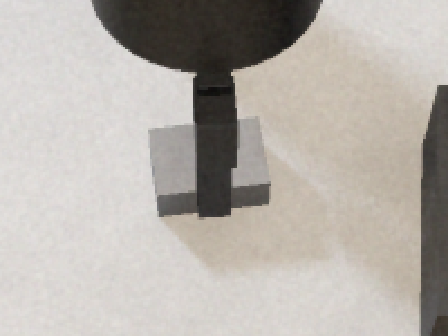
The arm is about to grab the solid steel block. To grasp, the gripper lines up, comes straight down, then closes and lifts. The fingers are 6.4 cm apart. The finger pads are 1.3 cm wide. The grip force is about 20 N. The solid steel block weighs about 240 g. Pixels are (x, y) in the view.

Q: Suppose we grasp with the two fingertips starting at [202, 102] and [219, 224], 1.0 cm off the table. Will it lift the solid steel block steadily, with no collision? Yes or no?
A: Yes
